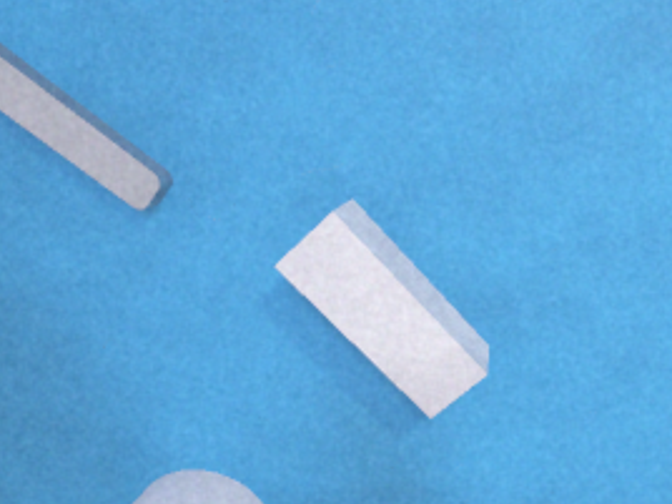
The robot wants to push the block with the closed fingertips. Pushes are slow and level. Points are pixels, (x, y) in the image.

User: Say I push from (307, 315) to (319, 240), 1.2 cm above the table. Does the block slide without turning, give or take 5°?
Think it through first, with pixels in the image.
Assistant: In the image, it goes mostly up.
The center of mass is at (392, 310).
The push's line passes left of the center of mass.
Pushing up, left of the center of mass, turns it clockwise.
Answer: No
